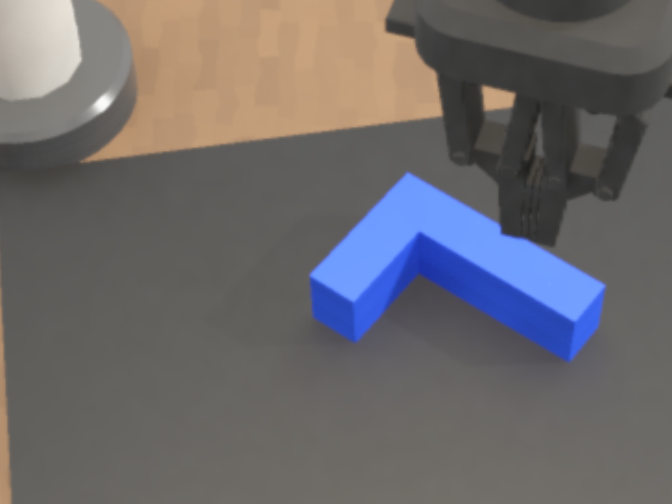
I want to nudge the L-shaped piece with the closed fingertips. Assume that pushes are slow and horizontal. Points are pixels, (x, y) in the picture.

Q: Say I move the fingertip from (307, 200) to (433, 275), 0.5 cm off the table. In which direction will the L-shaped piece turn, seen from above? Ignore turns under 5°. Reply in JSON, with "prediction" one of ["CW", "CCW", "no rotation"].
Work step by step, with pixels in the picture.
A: In the picture, it goes mostly right.
The center of mass is at (449, 269). Projected to the push's height, it's at (449, 282).
The push's line passes through the center of mass.
Pushing right, through the center of mass, slides it with almost no turn.
Answer: {"prediction": "no rotation"}
